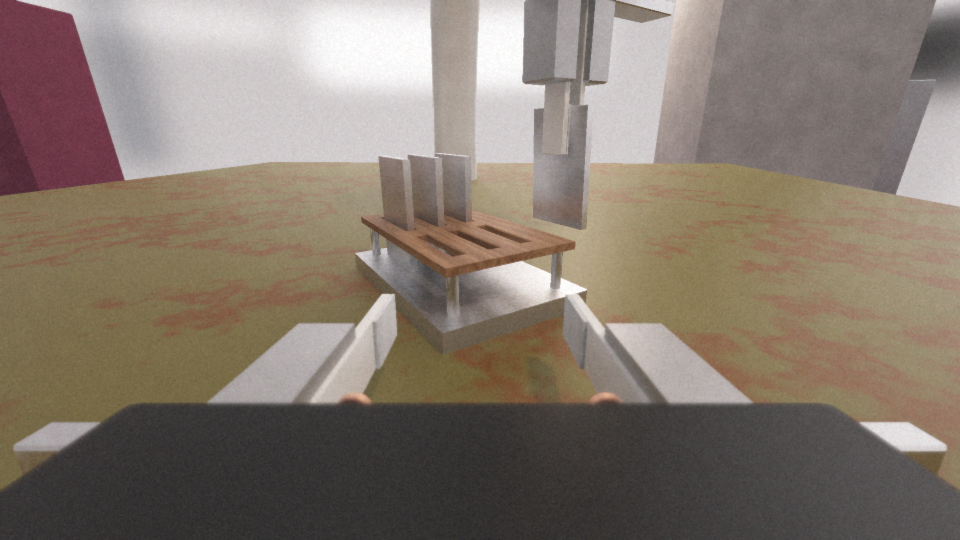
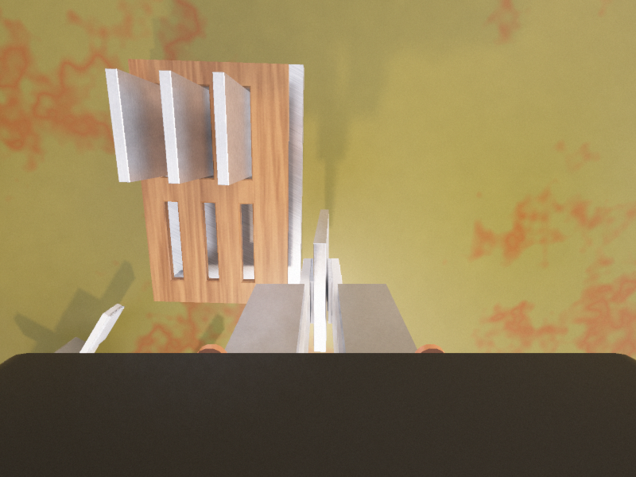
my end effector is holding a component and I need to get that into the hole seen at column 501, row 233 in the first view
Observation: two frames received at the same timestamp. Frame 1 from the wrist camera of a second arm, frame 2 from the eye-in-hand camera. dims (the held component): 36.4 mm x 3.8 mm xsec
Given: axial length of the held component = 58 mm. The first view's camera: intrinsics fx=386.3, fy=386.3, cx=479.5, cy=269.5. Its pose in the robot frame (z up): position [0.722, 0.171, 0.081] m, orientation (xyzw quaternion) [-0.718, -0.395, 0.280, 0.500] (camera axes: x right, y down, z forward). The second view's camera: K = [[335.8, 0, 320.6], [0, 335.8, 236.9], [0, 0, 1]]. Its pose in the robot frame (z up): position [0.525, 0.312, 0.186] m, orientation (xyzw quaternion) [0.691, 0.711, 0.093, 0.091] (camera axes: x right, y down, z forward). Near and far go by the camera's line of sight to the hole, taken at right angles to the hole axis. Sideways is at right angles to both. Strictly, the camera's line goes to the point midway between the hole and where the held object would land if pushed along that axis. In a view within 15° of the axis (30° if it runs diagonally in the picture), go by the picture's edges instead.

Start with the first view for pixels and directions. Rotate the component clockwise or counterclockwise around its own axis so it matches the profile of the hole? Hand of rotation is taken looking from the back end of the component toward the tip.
clockwise
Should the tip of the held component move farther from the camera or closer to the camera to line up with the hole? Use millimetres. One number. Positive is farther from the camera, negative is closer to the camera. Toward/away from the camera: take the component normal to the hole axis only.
-23.4
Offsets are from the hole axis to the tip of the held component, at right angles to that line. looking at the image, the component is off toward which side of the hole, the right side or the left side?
the right side
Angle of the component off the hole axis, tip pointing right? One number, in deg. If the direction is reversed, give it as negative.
+2
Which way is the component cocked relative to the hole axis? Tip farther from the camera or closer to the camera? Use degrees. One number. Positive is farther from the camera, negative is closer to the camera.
+1
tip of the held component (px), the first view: (558, 223)
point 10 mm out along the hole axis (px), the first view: (501, 213)
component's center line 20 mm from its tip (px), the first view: (559, 185)
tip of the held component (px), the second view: (324, 247)
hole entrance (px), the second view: (246, 244)
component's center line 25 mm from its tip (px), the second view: (323, 264)
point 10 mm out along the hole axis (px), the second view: (242, 250)
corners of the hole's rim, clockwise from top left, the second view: (239, 203), (252, 204), (254, 282), (241, 281)
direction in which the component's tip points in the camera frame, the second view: [0.04, -0.25, 0.97]
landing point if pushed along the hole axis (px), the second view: (324, 246)
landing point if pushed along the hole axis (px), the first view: (557, 223)
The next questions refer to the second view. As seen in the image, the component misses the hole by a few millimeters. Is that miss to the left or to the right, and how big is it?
To the right, 35.1 mm
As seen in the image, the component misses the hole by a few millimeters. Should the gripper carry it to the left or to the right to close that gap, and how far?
To the left, 35.1 mm
